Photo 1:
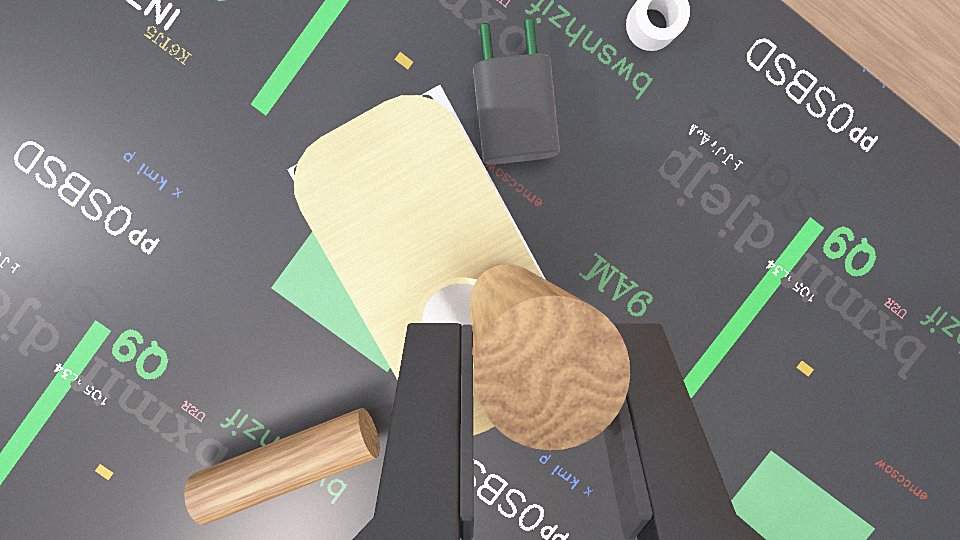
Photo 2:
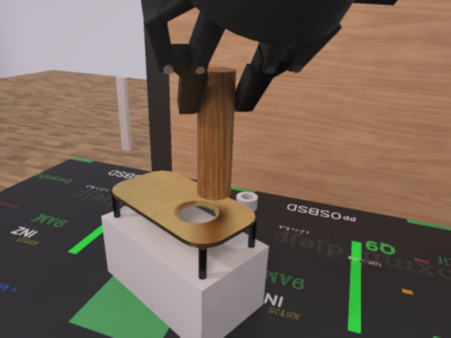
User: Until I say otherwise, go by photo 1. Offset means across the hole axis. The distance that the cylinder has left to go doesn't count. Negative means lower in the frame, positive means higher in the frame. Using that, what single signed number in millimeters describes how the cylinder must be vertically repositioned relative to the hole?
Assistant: -8.0 mm
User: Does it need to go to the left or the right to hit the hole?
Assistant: left
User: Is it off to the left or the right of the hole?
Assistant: right
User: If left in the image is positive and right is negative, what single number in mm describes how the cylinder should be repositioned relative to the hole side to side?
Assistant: +13.7 mm
